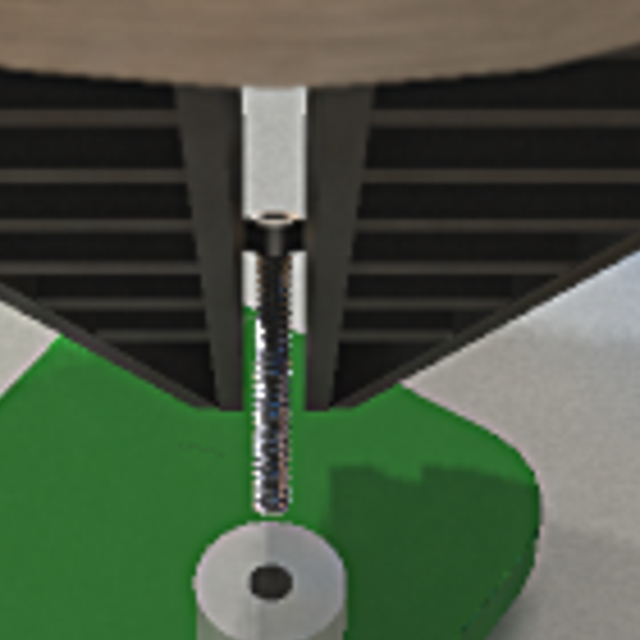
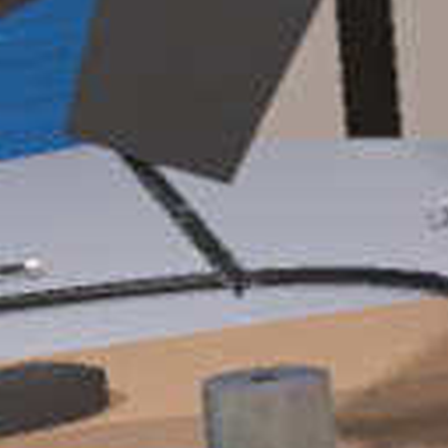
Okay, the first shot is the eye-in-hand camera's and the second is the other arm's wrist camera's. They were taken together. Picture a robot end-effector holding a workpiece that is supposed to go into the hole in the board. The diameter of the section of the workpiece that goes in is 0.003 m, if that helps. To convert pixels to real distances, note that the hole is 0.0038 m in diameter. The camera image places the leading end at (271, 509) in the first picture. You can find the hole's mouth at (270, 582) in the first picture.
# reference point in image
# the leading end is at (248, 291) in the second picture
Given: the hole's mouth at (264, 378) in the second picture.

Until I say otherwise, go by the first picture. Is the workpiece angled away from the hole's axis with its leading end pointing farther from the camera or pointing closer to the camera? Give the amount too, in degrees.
Closer, 33 degrees

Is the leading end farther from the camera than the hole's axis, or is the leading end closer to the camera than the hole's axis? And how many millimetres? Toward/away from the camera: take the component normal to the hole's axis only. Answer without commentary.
Farther, 1 mm
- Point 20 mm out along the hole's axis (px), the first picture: (271, 436)
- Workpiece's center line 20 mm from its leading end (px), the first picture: (273, 271)
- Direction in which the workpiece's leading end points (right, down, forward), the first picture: [-0.01, 0.93, 0.38]
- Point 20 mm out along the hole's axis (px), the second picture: (247, 190)
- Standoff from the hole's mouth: 9 mm
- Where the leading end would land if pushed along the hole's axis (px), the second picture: (256, 379)
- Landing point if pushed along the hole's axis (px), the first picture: (271, 574)
